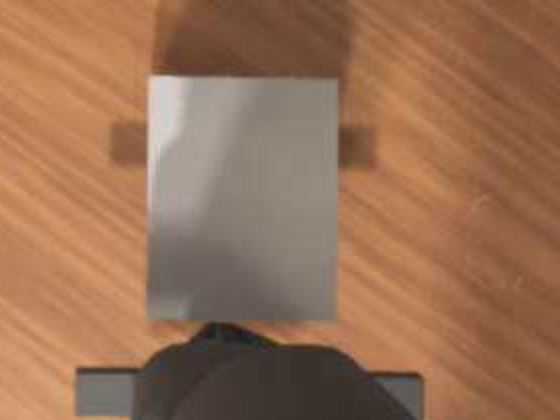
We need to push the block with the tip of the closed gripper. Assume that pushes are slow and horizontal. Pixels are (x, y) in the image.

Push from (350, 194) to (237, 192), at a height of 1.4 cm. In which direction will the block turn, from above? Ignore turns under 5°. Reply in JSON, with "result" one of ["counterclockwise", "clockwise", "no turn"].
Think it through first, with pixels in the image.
In the image, it goes mostly left.
The center of mass is at (229, 193). Projected to the push's height, it's at (223, 191).
The push's line passes through the center of mass.
Pushing left, through the center of mass, slides it with almost no turn.
Answer: {"result": "no turn"}
